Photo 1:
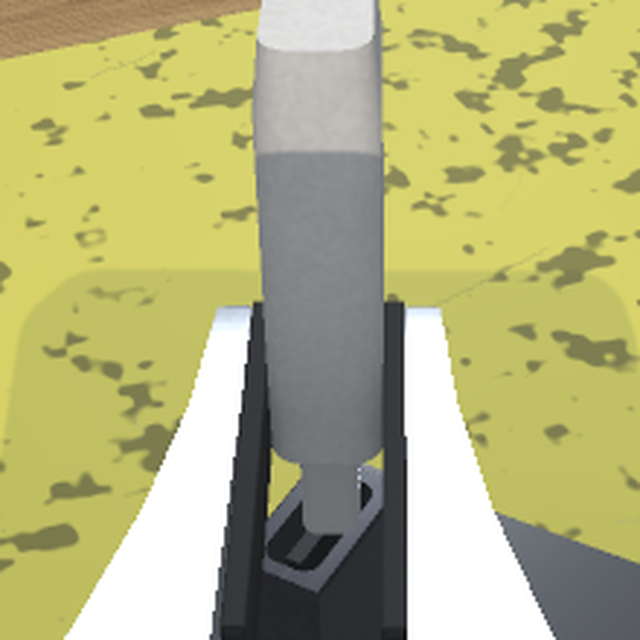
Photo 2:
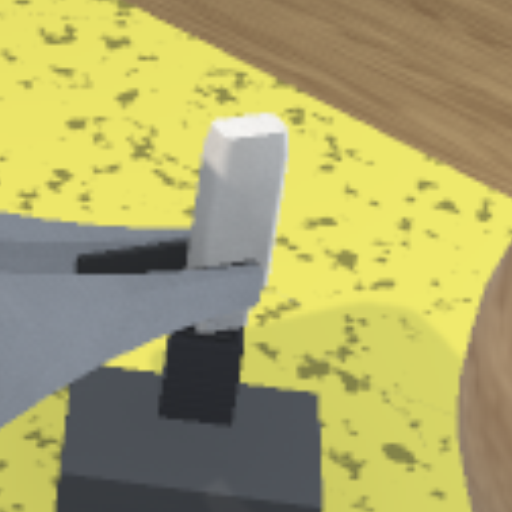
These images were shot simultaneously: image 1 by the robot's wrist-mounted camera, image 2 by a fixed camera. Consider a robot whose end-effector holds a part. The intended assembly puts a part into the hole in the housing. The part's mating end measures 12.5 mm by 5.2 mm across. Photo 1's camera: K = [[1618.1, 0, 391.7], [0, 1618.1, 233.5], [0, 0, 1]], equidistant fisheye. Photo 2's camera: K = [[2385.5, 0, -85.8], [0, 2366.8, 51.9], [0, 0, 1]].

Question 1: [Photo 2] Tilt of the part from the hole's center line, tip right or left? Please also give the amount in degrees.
0 degrees

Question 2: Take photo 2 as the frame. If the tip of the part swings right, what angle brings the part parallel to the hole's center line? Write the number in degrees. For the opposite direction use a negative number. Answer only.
0

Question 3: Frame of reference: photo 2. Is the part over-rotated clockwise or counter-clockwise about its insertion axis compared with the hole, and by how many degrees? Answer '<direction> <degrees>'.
counter-clockwise 28

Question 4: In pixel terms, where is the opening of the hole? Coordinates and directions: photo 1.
(319, 520)

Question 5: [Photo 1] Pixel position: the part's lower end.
(333, 487)

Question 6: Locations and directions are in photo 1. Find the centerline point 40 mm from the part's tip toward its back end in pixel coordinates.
(321, 126)

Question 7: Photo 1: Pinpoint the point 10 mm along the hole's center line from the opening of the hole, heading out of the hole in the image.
(316, 444)

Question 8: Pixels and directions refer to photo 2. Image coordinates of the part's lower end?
(219, 324)

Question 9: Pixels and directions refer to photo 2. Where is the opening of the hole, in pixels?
(207, 331)

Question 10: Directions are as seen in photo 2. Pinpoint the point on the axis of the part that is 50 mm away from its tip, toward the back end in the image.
(248, 131)

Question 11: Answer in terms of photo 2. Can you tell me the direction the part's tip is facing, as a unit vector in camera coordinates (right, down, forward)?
[-0.07, 0.88, 0.46]

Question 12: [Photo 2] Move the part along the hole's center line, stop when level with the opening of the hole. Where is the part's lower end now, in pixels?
(217, 333)

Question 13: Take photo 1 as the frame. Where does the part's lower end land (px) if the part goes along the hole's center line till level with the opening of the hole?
(333, 505)

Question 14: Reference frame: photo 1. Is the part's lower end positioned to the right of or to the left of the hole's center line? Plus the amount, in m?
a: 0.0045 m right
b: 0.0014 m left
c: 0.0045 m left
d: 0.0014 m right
d

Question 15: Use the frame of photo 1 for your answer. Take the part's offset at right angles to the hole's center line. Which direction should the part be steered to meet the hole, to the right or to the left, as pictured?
It should be steered to the left.
